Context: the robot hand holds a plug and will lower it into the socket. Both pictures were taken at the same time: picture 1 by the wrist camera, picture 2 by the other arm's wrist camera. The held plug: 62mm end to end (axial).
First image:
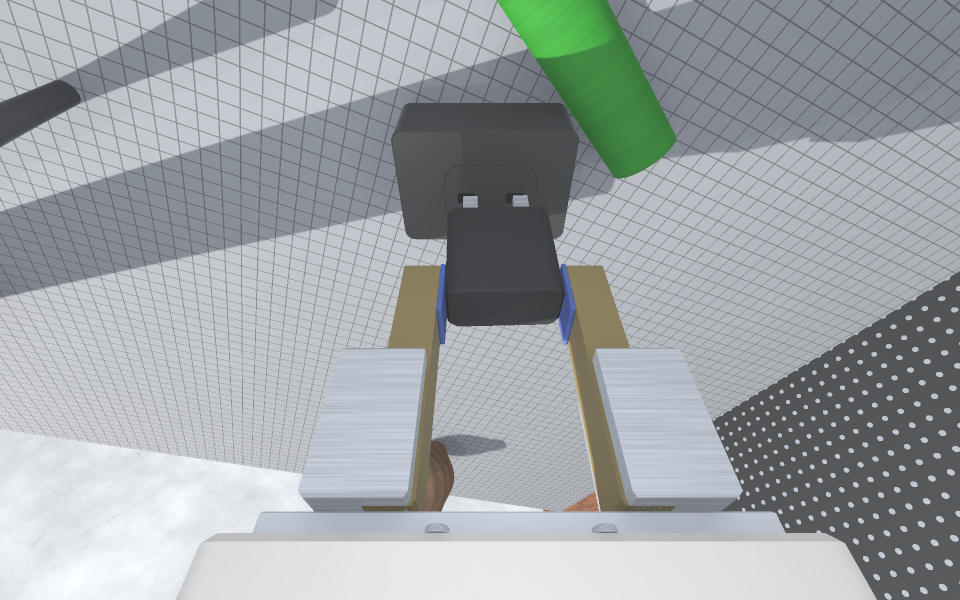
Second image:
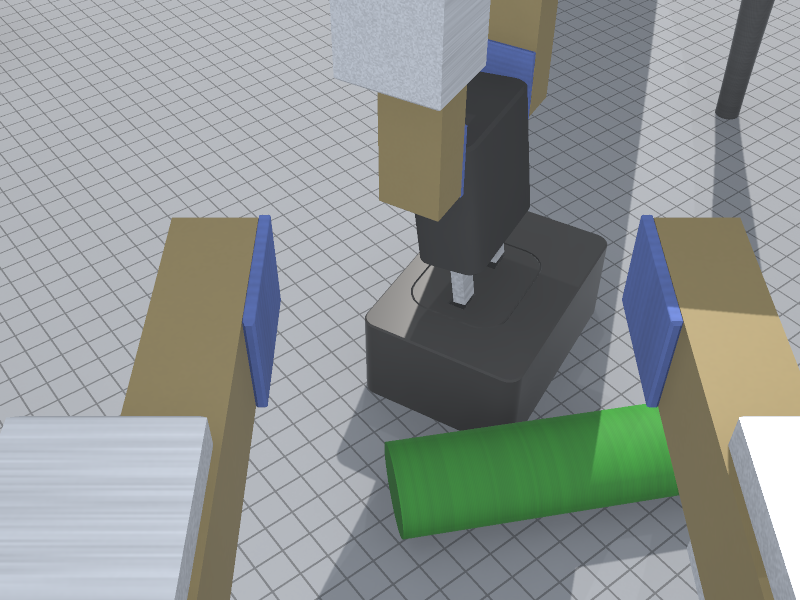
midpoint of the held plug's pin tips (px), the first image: [494, 198]
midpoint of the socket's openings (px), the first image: [490, 198]
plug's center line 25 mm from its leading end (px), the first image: [498, 237]
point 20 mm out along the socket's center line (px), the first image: [491, 224]
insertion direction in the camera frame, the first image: [0.00, -0.71, 0.71]
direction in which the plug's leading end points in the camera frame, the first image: [-0.03, -0.78, 0.63]
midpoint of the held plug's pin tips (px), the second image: [479, 277]
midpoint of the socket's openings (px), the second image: [477, 278]
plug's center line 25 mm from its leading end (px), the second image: [475, 214]
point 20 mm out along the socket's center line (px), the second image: [480, 230]
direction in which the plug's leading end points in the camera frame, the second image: [0.11, 0.74, 0.66]
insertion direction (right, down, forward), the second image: [0.00, 0.72, 0.69]
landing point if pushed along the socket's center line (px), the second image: [479, 283]
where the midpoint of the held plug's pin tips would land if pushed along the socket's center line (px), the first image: [494, 195]
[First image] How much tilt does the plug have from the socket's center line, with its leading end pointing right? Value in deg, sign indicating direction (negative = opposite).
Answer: -1
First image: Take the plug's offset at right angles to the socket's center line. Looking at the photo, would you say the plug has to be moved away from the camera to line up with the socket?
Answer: Yes
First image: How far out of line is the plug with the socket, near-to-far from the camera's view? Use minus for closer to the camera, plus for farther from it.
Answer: -1.6 mm
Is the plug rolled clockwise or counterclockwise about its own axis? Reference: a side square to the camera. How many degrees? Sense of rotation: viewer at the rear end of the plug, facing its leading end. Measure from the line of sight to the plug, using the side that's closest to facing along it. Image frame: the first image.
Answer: 6 deg clockwise
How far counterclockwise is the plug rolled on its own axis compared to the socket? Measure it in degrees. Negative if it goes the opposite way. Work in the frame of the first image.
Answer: 0
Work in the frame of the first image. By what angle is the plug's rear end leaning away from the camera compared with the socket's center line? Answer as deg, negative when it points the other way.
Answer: 6
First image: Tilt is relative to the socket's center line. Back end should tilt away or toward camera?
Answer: toward
